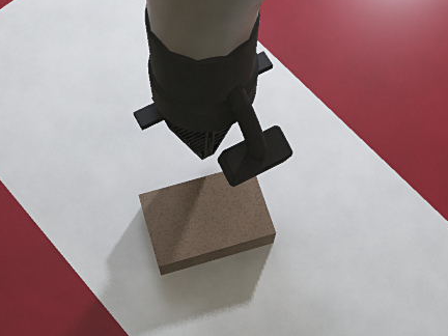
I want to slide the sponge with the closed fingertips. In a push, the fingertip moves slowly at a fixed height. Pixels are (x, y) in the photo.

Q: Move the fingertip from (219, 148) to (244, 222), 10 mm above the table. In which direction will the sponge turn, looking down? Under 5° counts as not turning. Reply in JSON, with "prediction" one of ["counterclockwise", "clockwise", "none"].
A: {"prediction": "clockwise"}

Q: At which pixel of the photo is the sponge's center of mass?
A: (206, 219)

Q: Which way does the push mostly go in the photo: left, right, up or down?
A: down
